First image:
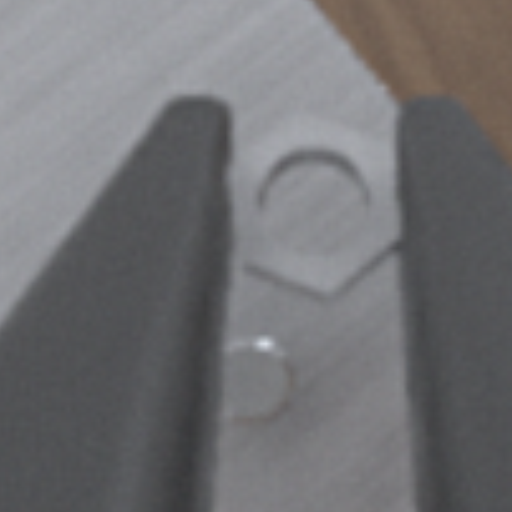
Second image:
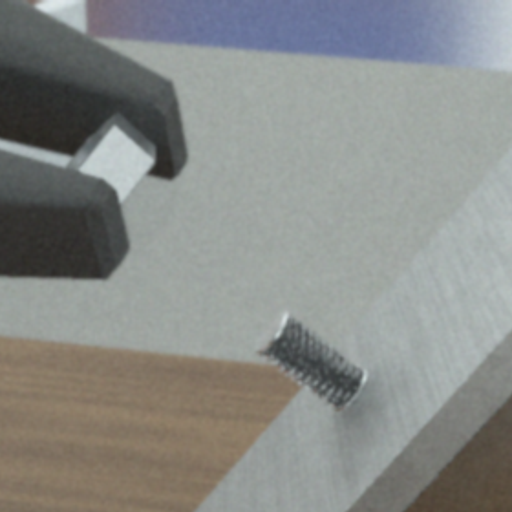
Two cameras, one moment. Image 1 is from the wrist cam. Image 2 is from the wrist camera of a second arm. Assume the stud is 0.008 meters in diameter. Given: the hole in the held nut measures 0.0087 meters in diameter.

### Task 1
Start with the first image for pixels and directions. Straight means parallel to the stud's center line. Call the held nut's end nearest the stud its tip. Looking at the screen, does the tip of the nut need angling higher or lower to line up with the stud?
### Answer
Higher
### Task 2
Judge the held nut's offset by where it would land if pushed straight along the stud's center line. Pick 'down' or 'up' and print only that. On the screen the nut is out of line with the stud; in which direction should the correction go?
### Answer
down
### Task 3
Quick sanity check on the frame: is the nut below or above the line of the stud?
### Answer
Above
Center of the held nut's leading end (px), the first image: [314, 215]
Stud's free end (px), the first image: [251, 380]
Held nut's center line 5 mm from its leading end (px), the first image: [314, 205]
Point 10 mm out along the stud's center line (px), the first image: [250, 381]
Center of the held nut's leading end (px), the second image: [124, 189]
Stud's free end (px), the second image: [269, 331]
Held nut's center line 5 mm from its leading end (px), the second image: [94, 163]
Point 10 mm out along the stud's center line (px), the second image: [215, 291]
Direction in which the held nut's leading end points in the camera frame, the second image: [0.69, 0.59, 0.41]
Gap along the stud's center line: 0.0303 m
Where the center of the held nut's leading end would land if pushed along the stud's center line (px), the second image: [303, 325]
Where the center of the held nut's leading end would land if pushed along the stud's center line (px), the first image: [305, 241]
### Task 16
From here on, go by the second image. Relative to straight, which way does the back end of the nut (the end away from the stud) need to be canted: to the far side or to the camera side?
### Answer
Far side
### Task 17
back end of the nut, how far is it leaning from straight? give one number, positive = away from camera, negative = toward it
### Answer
-3°
